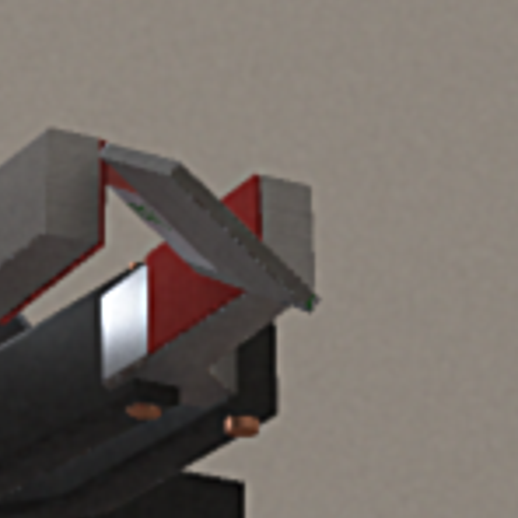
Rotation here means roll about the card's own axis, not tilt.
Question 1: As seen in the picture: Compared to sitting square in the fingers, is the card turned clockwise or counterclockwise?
clockwise
